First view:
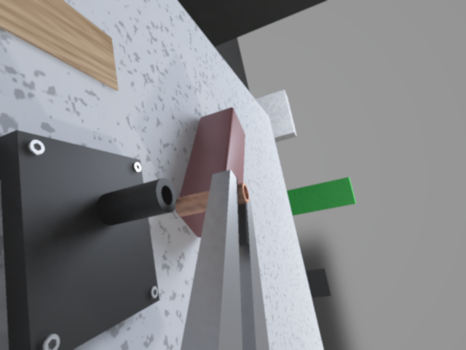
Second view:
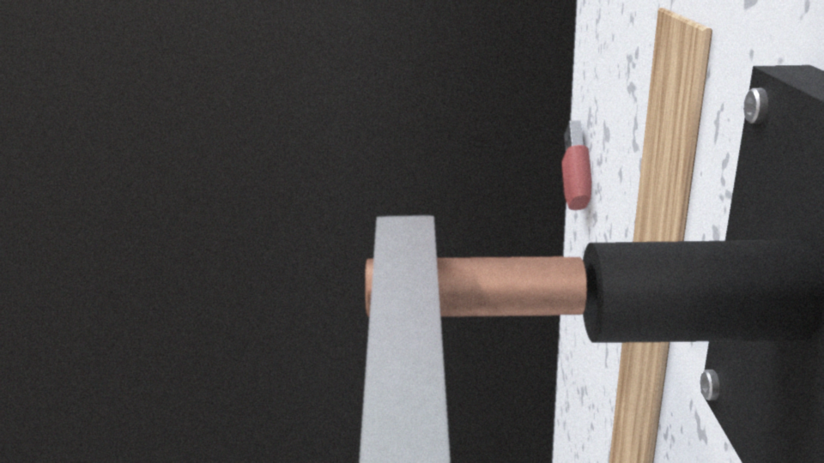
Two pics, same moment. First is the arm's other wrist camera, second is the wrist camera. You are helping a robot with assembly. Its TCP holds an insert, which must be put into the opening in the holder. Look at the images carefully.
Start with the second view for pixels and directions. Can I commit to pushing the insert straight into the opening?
No. Shift the insert 0.001 m down in the image and 0.007 m farther from the camera. Then slide it straight in.
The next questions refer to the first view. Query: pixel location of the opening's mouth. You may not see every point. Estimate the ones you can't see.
[167, 195]
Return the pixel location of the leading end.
[180, 207]
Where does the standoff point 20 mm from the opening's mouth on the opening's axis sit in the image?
[209, 184]
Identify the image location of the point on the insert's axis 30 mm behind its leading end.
[246, 192]
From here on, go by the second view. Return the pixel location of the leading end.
[579, 285]
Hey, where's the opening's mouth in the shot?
[591, 292]
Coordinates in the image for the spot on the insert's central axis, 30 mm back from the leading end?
[367, 287]
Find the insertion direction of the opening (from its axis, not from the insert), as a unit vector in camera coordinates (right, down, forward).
[1.00, -0.01, -0.01]
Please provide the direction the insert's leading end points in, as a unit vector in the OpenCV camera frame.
[1.00, -0.01, -0.01]
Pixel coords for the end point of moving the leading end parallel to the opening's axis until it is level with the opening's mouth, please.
[602, 285]
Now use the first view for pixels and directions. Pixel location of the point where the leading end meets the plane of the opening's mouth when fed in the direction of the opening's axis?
[174, 208]
